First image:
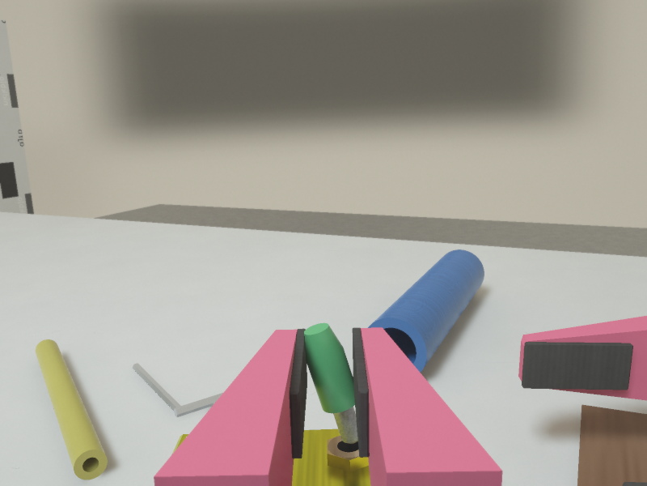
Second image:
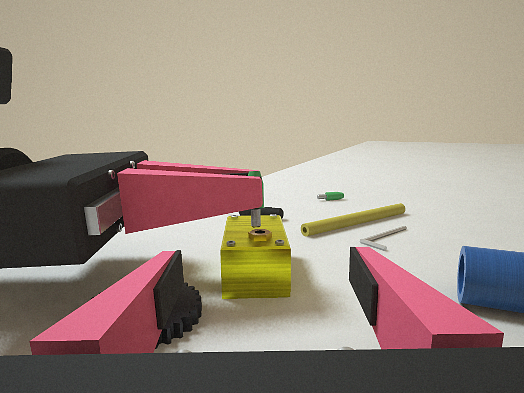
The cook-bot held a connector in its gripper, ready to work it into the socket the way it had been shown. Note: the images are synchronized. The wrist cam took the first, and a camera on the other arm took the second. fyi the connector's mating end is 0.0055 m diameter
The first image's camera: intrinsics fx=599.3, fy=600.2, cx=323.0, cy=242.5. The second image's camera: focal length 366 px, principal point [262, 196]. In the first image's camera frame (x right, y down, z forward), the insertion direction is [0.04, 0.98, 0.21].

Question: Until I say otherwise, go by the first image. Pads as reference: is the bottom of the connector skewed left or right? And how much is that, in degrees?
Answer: 16 deg right
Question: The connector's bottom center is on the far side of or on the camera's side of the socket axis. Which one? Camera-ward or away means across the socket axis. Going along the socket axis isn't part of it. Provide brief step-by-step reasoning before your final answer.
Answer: The first image: bottom at [352, 439], socket at [348, 445]
The second image: bottom at [256, 227], socket at [259, 232]
Let g be the gap along the axis, d the offset away from the first image's camera, and s the offset to the right in the first image
s ≈ 1.1 mm
In the first image it looks 1.6 mm out along the axis: 0.86 g + 0.52 d = 1.6
In the second image it looks -2.2 mm across the axis (right is positive): 1.0 d + 0.01 s = -2.2
Solving: g = 3.2 mm, d = -2.2 mm
Answer: Camera's side
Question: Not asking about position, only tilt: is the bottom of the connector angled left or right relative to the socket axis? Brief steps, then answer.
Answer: Bottom at [352, 439]
30 mm back along its center line: [318, 335]
If it were straight, that would be at [349, 330]
The difference has a component of 30.8 px left
At about 4.01 px/mm, that's 30.8 / 4.01 = 7.7 mm
Its top leans asin(7.7 / 30) = 15° that way, so its bottom points right
Answer: Right
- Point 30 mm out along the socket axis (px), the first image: [345, 338]
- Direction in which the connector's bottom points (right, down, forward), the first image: [0.30, 0.93, 0.22]
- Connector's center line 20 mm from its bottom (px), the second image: [255, 192]
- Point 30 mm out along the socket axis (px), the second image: [259, 180]
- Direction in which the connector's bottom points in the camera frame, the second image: [0.03, 1.00, -0.04]
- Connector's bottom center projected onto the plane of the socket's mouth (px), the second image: [256, 232]
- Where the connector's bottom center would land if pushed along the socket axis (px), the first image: [353, 450]
